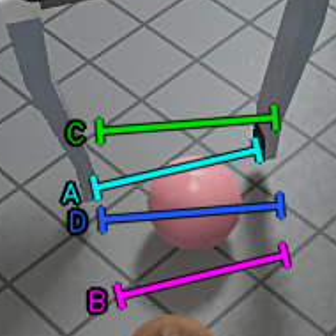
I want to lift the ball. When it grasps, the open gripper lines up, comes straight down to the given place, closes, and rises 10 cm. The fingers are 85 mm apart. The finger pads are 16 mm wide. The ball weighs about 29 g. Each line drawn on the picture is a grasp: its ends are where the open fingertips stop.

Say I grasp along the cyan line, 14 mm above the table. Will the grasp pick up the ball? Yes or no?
No
